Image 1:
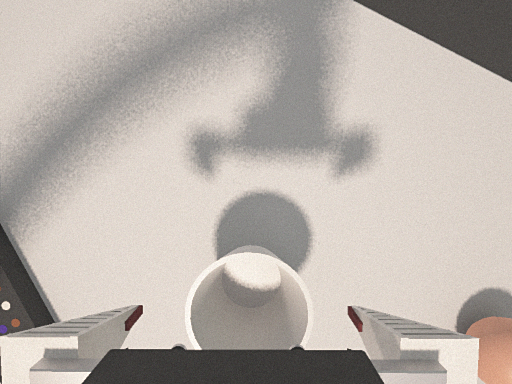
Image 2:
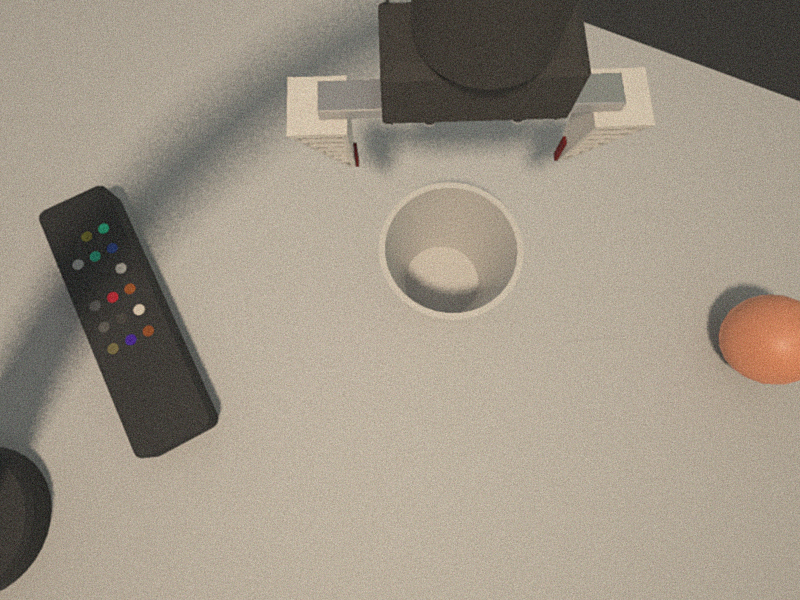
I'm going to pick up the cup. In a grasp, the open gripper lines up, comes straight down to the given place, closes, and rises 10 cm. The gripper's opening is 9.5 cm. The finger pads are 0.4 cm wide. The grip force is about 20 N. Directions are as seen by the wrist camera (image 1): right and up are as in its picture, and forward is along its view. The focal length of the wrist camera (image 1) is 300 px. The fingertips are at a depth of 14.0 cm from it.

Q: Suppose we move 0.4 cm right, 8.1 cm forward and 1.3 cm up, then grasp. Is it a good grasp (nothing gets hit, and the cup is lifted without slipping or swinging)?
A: No
